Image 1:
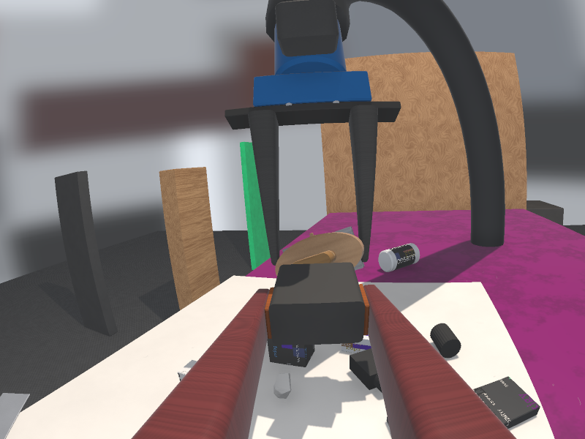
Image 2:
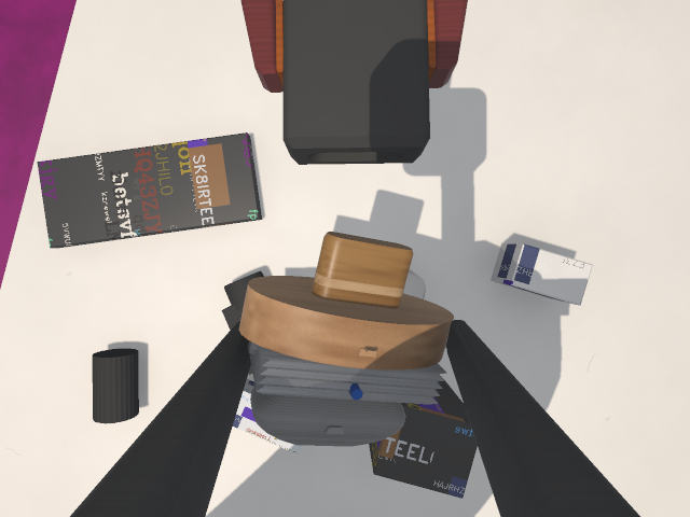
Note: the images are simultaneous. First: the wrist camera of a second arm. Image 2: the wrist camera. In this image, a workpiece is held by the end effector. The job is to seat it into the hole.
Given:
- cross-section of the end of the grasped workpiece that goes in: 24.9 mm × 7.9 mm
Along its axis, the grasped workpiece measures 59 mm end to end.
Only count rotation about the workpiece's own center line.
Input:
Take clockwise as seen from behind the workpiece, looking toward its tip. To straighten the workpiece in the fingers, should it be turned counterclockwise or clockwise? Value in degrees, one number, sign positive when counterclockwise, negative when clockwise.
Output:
17

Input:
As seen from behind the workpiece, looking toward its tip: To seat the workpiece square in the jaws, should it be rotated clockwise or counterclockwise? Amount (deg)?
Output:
Counterclockwise, 17°
